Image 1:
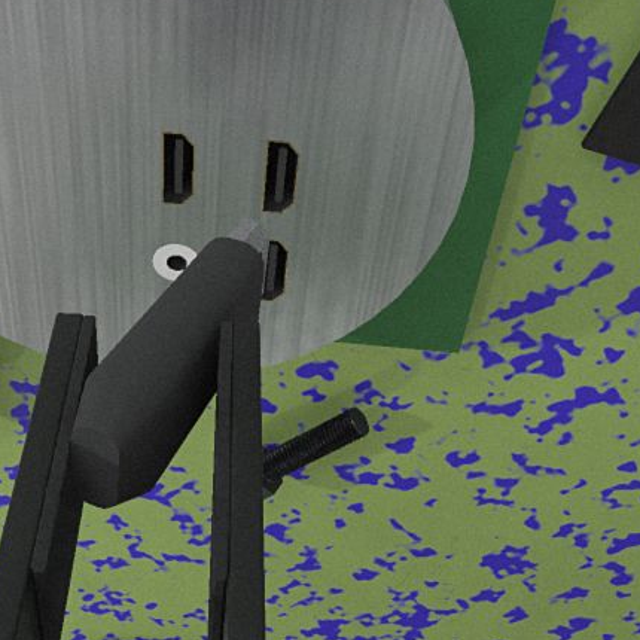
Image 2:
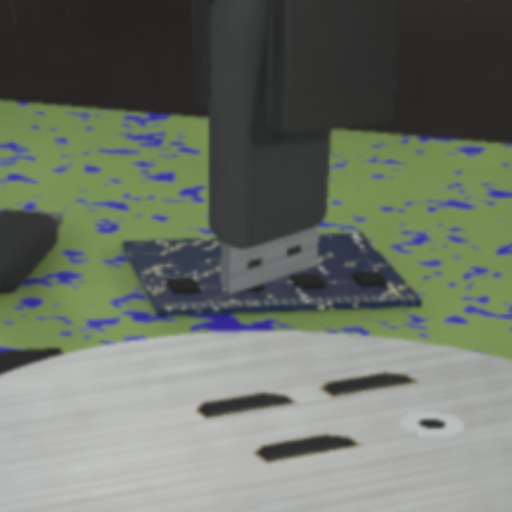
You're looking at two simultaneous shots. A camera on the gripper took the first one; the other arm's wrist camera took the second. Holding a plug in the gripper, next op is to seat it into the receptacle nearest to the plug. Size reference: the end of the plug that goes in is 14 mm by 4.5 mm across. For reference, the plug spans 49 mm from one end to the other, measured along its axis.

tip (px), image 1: [253, 260]
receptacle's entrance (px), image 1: [280, 178]
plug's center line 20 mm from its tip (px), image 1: [202, 326]
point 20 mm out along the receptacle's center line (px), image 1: [276, 252]
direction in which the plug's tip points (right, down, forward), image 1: [0.37, -0.35, 0.86]
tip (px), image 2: [265, 272]
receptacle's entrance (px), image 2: [242, 404]
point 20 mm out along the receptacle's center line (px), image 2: [247, 274]
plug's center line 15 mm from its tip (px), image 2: [268, 185]
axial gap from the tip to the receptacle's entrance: 21.2 mm
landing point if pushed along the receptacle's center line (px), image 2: [260, 411]
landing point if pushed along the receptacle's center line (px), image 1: [260, 181]
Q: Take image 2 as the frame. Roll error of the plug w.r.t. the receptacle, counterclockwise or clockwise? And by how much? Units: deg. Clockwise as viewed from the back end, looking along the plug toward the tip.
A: 0.0 degrees
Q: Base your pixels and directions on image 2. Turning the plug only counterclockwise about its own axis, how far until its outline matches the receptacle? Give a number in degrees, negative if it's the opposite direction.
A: 0.0
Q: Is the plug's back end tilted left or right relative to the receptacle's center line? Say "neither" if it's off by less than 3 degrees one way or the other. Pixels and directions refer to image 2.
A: neither
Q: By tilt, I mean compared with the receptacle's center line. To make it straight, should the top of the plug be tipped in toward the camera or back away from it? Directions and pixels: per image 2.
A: It should be tipped 20.5 degrees back away from the camera.
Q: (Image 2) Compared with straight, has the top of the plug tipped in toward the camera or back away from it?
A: It has tipped 20.5 degrees in toward the camera.
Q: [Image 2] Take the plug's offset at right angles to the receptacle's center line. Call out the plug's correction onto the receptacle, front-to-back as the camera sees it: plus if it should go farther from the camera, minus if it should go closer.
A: +2.5 mm
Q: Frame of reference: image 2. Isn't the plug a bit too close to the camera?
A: Yes
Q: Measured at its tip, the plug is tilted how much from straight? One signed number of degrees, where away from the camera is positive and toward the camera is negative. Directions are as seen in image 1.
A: +11.3°
